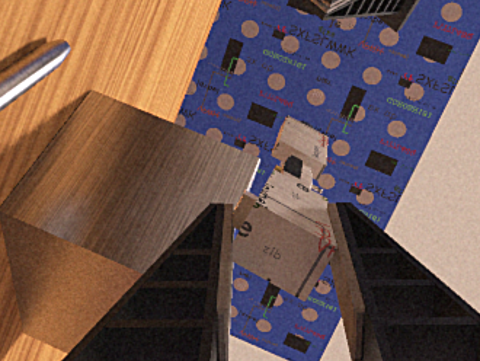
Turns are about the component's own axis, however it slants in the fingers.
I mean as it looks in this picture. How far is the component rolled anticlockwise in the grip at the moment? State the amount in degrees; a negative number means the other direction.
-27

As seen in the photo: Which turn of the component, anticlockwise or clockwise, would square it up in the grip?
Anticlockwise

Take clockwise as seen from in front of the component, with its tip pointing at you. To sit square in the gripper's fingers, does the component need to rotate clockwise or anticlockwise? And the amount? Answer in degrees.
Clockwise, 27°

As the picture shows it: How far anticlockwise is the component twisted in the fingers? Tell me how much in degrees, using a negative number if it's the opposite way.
-27
